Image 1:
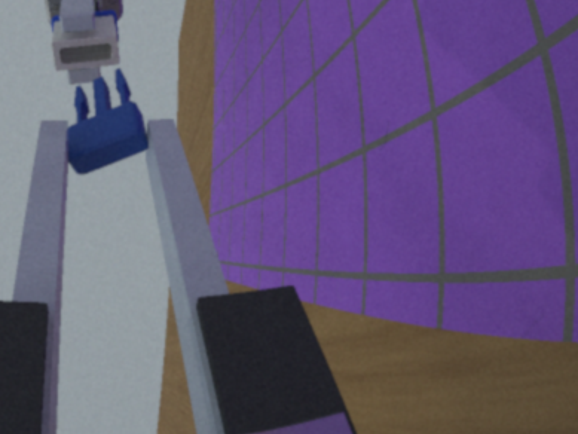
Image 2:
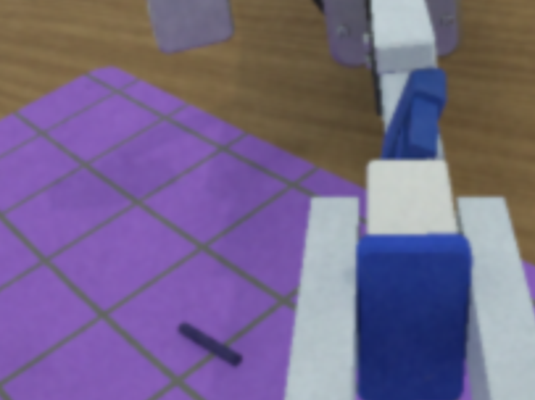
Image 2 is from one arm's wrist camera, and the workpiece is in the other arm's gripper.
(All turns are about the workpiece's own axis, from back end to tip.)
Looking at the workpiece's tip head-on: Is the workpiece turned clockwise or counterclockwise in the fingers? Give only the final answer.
clockwise

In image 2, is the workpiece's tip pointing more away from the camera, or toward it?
toward

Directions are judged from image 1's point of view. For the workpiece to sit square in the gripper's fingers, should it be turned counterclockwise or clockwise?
clockwise

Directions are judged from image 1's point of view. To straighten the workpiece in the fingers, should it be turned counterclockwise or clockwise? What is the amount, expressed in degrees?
25.4° clockwise

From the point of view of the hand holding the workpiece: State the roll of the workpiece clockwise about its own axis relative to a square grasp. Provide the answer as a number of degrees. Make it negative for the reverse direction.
-25.4
